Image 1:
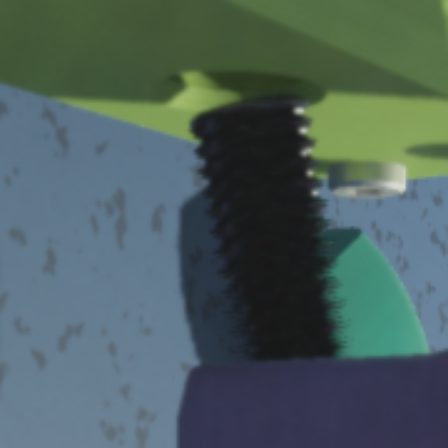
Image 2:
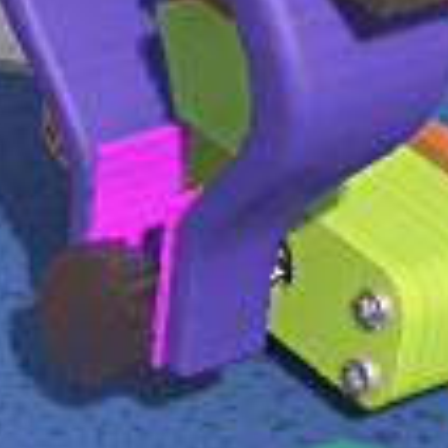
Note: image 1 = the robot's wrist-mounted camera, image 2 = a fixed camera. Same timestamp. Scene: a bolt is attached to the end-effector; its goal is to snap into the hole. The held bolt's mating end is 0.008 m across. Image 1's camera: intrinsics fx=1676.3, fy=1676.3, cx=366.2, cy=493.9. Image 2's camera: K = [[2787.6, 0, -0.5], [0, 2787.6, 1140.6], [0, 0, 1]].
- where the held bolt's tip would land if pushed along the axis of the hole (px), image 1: [248, 95]
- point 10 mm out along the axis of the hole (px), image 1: [235, 253]
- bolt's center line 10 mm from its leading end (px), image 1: [278, 266]
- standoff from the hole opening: 0.9 mm
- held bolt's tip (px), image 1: [248, 109]
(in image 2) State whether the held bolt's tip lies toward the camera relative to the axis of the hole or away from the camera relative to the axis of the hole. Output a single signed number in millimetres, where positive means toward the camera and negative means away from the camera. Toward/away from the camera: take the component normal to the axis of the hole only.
0.9
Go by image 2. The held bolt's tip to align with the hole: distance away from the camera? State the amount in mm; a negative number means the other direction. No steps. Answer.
0.9
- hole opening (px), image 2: [268, 258]
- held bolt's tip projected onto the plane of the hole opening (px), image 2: [272, 258]
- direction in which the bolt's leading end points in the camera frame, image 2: [0.72, -0.39, 0.57]
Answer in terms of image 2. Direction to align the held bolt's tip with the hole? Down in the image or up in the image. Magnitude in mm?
0.2 mm up
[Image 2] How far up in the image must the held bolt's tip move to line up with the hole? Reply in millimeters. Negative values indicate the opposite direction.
0.2
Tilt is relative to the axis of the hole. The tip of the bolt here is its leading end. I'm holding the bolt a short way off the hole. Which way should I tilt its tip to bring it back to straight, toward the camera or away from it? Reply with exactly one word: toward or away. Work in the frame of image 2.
toward
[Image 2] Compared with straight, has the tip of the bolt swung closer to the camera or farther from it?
farther
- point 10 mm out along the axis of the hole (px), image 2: [215, 275]
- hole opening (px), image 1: [235, 93]
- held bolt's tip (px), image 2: [267, 260]
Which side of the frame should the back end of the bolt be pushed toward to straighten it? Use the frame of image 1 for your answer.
Left
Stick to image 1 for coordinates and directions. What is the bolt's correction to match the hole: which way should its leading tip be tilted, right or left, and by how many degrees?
Right, 11.0 degrees
